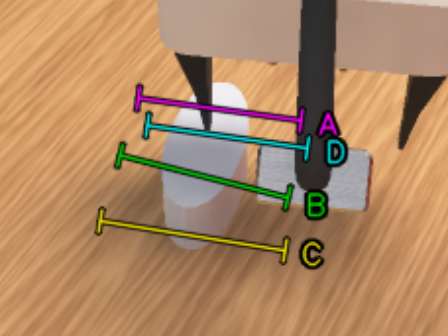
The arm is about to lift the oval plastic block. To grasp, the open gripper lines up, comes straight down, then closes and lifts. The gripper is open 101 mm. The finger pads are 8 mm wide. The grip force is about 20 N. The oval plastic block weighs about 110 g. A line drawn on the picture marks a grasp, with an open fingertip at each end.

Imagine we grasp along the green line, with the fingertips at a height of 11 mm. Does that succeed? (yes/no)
yes
